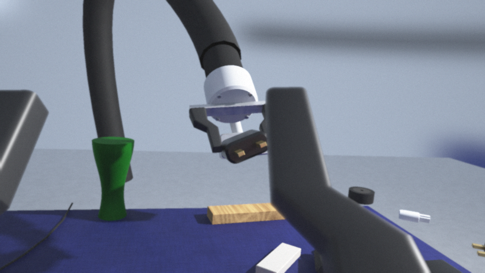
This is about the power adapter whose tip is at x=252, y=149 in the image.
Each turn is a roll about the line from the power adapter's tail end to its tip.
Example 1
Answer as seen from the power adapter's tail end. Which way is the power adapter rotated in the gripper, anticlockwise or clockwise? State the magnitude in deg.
Clockwise, 17°
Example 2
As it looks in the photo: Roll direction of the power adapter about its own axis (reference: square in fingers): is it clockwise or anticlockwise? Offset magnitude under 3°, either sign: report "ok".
Anticlockwise
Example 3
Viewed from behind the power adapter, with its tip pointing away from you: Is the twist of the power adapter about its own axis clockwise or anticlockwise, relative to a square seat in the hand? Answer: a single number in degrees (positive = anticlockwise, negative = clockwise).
-17
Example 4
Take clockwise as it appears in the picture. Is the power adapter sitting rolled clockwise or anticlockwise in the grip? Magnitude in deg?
Anticlockwise, 17°
